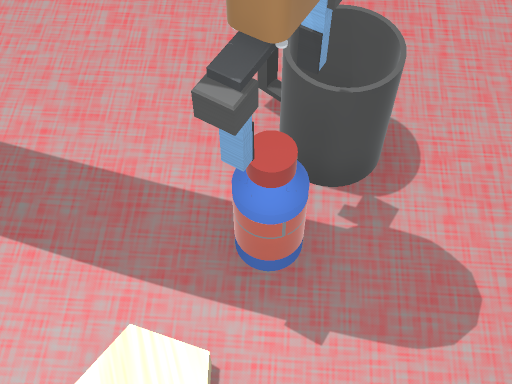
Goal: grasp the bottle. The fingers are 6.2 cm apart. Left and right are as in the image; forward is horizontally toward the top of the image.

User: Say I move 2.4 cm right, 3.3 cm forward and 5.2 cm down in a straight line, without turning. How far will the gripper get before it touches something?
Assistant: About 4.0 cm
